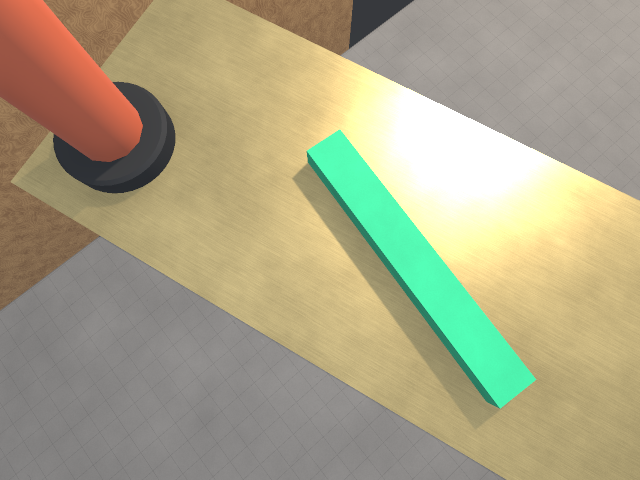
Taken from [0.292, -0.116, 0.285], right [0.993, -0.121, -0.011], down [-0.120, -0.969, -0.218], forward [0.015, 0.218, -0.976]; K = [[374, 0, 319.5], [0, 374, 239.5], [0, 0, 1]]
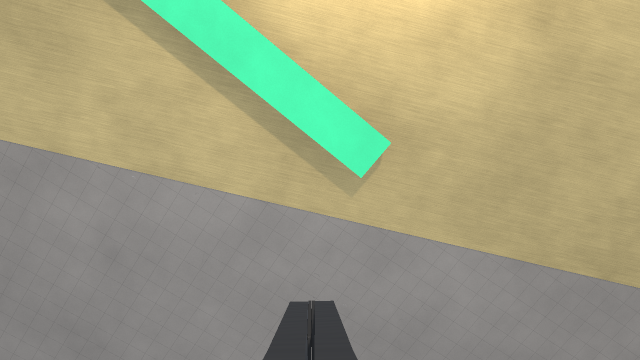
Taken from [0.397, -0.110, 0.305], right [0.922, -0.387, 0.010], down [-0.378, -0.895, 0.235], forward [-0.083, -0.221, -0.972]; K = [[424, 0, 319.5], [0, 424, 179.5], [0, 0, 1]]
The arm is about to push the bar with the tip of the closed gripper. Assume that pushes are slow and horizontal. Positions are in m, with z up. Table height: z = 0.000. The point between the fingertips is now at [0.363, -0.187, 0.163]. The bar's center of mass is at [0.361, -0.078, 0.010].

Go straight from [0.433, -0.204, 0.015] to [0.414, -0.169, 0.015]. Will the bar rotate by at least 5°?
No.
